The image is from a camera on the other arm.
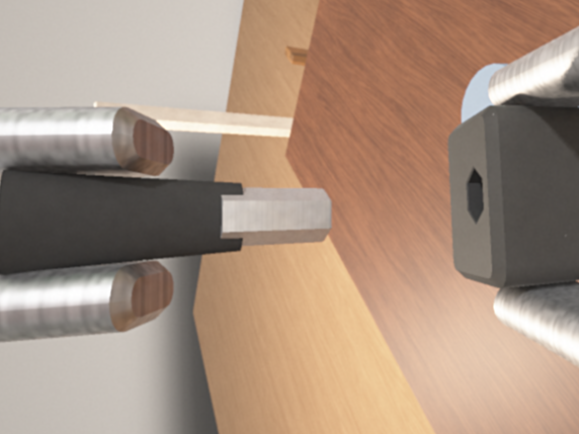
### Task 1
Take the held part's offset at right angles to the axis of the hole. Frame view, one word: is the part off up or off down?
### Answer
down
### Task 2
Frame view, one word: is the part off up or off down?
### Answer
down
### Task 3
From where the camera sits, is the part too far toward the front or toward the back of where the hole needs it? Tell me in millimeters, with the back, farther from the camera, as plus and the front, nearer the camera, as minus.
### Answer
+5 mm
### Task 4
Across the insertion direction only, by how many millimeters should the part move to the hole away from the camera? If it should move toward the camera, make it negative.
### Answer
-5 mm
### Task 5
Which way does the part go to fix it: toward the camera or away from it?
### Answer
Toward the camera, 5 mm.
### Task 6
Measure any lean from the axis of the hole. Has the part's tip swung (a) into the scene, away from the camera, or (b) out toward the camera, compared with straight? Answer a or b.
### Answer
a
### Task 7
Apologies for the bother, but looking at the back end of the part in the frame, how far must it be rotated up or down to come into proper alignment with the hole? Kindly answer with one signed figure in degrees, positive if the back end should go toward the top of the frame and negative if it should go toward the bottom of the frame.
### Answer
-2°
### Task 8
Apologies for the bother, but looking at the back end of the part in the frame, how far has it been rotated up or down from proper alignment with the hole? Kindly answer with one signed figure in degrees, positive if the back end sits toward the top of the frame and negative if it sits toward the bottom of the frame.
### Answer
+2°
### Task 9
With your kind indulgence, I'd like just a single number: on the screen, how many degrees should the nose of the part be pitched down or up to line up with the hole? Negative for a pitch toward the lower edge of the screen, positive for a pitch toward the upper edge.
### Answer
+2°
